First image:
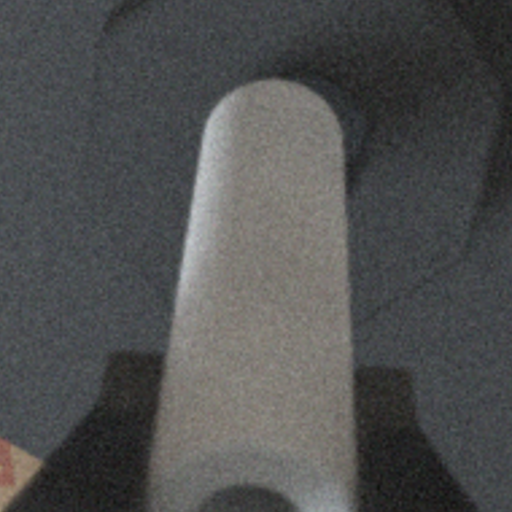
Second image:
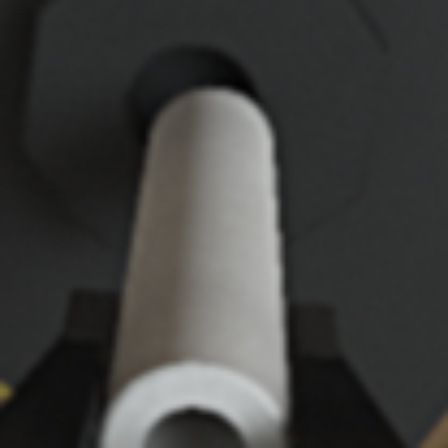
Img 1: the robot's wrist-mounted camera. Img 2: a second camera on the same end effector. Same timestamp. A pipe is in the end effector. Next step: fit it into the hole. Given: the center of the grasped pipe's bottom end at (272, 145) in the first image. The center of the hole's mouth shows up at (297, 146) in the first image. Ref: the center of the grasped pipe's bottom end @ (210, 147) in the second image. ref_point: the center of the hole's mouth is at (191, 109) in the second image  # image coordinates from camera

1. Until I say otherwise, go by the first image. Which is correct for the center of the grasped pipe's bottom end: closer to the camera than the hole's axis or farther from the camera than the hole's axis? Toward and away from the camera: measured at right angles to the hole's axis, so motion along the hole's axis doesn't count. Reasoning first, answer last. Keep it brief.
The first image: tip at (272, 145), hole at (297, 146)
The second image: tip at (210, 147), hole at (191, 109)
Let g be the gap along the axis, d the offset away from the first image's camera, and s the offset to the right in the first image
s ≈ -3.1 mm
In the first image it looks -0.1 mm out along the axis: 0.32 g + 0.95 d + 0.02 s = -0.1
In the second image it looks 5.3 mm out along the axis: 0.32 g - 0.95 d + 0.07 s = 5.3
Solving: g = 8.6 mm, d = -2.9 mm
Answer: Closer
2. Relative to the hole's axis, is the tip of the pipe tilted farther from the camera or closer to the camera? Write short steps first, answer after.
If it were straight, the pipe would be seen about 19° from end-on
It's seen about 20° from end-on
Its tail end leans 20 - 19 = 1° farther from the camera, so its tip points closer to the camera
Answer: Closer
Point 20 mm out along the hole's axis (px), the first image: (296, 199)
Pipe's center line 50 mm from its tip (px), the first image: (262, 316)
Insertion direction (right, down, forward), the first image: [0.11, -0.35, 0.93]
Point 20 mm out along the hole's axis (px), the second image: (186, 154)
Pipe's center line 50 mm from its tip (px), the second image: (203, 280)
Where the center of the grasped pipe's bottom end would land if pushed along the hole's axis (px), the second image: (211, 128)
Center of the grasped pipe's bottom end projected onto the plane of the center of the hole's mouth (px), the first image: (273, 125)
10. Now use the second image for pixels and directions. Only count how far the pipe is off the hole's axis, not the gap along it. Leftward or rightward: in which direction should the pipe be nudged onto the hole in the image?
Leftward
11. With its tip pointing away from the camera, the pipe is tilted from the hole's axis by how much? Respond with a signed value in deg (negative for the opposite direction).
2
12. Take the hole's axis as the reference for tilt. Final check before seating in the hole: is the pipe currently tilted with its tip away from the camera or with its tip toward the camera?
It is tilted with its tip 2° away from the camera.
